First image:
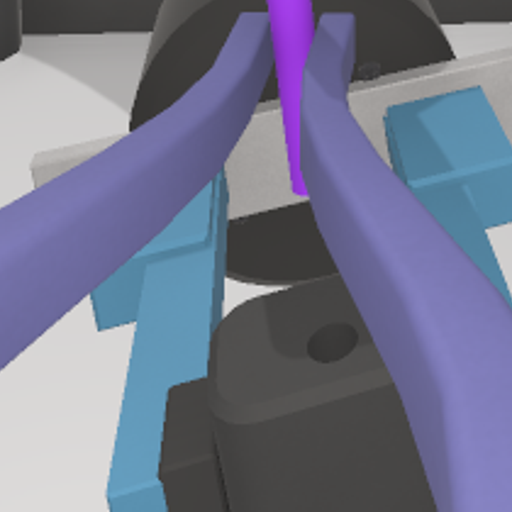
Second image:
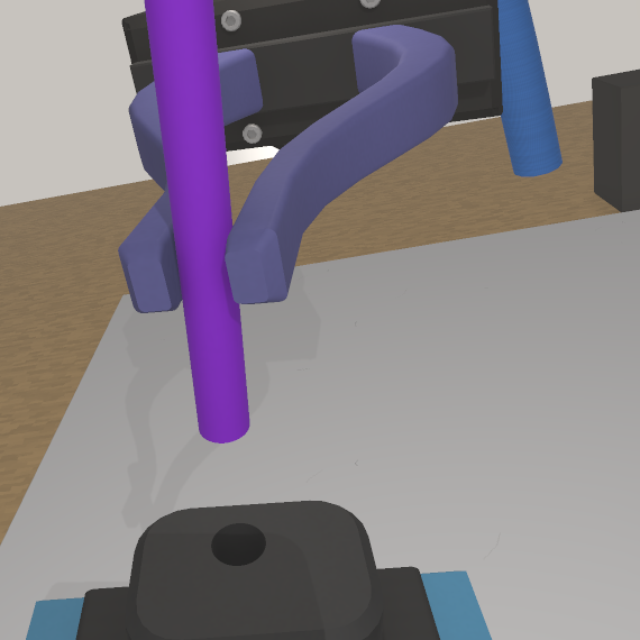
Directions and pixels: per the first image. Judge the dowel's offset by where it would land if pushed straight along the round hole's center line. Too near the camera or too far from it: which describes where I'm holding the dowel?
Too far from it.

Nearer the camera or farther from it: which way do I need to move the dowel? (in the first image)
Nearer the camera.

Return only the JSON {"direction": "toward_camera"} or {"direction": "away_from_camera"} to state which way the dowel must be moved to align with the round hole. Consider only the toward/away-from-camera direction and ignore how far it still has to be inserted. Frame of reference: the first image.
{"direction": "toward_camera"}

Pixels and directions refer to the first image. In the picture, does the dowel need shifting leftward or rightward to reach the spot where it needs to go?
It needs shifting leftward.

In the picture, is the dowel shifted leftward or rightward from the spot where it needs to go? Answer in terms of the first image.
It's shifted rightward.

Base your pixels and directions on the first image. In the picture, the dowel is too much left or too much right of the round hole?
Too much right

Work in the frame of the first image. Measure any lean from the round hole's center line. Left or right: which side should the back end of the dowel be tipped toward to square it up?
Left

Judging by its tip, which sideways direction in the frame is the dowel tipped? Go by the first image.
Left

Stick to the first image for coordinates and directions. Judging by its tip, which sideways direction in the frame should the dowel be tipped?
Right

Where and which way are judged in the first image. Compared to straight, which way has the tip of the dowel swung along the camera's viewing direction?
Toward the camera

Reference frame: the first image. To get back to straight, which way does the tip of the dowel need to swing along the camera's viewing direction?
Away from the camera

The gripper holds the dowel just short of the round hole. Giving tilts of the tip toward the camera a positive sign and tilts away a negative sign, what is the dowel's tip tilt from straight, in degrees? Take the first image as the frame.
+3.5°
